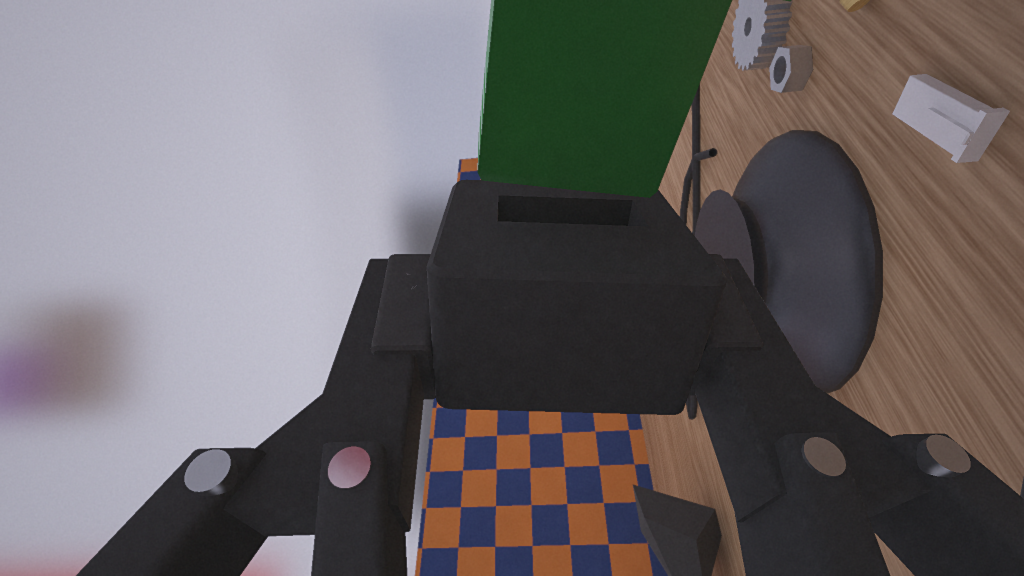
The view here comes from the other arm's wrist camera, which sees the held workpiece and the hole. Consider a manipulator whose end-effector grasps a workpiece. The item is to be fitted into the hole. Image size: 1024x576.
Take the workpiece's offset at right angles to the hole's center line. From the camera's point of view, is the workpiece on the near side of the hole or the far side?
The near side.

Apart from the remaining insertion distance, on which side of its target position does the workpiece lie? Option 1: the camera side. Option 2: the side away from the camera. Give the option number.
1

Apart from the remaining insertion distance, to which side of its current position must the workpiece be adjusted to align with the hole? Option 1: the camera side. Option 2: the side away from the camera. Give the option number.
2

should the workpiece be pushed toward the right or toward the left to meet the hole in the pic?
toward the right

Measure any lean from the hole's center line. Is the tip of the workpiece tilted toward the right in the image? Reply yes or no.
no

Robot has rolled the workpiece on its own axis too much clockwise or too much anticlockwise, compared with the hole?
anticlockwise

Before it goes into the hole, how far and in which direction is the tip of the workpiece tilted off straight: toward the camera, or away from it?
8.1° away from the camera

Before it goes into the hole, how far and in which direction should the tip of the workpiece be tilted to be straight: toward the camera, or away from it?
8.1° toward the camera
